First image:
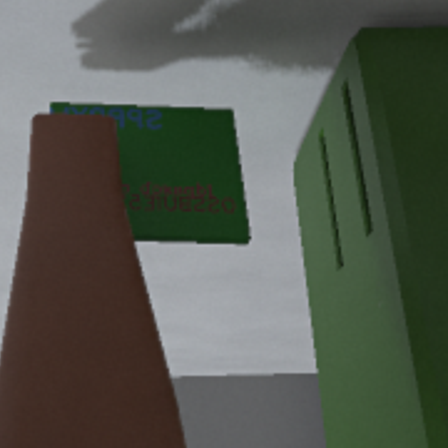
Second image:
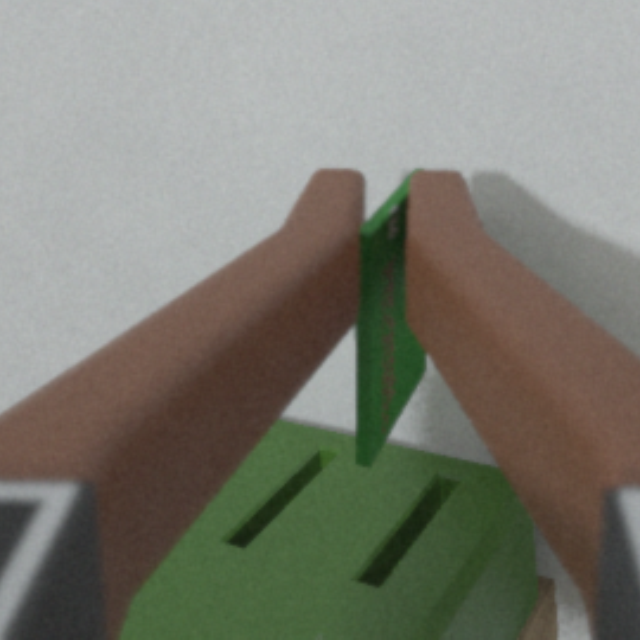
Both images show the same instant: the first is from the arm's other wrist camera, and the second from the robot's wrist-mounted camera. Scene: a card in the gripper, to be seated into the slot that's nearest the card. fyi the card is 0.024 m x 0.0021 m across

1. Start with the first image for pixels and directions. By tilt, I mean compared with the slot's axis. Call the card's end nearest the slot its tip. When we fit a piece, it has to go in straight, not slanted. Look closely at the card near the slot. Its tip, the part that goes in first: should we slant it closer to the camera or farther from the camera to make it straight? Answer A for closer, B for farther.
A
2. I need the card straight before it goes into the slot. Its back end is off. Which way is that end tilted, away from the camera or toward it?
Toward the camera.
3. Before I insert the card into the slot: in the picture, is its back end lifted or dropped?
Lifted
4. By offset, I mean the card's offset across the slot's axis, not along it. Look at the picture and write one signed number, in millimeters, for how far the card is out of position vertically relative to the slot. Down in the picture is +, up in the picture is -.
+3.0 mm
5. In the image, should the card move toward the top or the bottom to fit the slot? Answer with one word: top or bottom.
top
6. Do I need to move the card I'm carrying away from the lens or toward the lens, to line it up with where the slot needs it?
I need to move it away from the lens.
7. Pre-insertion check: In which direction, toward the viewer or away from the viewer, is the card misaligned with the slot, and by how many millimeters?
Toward the viewer, 2.0 mm
